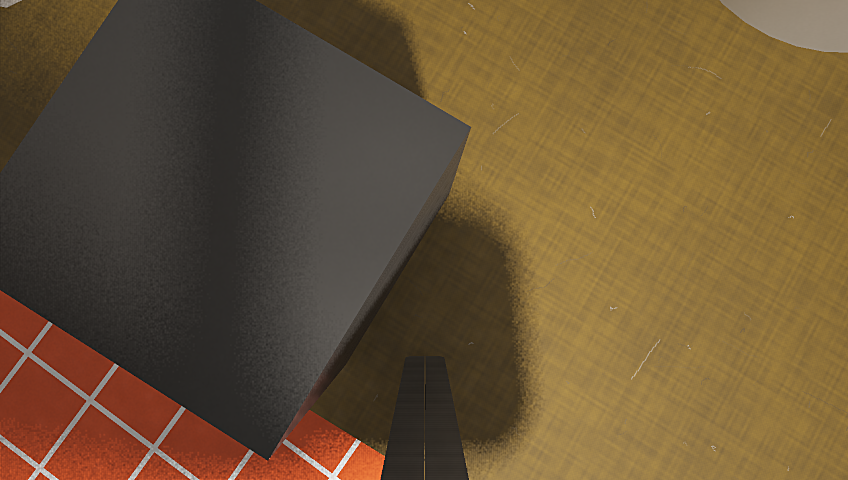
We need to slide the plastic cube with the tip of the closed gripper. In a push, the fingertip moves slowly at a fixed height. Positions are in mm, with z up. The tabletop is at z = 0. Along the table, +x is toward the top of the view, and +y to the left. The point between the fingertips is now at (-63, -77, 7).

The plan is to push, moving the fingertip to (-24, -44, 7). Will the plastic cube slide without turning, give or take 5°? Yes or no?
Yes

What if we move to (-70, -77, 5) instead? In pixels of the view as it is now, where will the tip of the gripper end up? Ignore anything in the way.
(424, 383)
